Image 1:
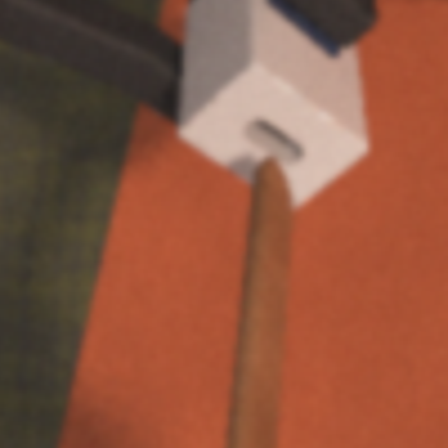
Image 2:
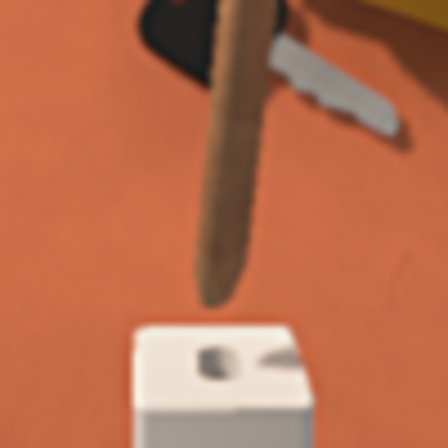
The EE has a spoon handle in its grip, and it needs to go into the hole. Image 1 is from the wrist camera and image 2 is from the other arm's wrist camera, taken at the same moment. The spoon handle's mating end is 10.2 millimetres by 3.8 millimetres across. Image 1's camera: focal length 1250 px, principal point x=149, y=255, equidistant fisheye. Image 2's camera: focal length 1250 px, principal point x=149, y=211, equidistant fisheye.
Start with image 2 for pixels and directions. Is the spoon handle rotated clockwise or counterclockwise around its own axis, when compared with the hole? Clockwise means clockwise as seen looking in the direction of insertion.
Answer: Clockwise
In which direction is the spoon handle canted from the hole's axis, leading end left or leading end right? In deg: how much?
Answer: Left, 5°
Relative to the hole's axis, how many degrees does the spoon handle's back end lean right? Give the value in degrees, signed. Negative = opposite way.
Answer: +5
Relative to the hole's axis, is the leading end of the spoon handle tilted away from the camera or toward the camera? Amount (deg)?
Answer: 0°
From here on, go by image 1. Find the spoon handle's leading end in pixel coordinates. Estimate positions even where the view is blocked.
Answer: x=275, y=170
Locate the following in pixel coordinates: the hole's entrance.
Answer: x=274, y=142
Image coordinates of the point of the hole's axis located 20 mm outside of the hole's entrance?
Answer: x=275, y=228
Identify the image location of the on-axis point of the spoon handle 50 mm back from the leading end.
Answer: x=252, y=442
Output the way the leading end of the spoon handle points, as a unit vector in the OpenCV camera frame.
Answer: [0.12, -0.75, 0.66]
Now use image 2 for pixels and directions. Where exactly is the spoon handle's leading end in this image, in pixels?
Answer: x=216, y=301
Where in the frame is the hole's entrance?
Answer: x=219, y=362
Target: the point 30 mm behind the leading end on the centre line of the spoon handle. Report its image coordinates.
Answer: x=246, y=29
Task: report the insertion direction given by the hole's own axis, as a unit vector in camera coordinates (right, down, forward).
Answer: [0.00, 0.97, 0.23]
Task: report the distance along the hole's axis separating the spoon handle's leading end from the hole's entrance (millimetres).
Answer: 7 mm
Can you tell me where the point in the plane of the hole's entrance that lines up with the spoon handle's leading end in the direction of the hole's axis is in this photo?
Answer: x=215, y=363
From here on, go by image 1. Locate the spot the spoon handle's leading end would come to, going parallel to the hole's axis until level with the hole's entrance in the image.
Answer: x=274, y=140
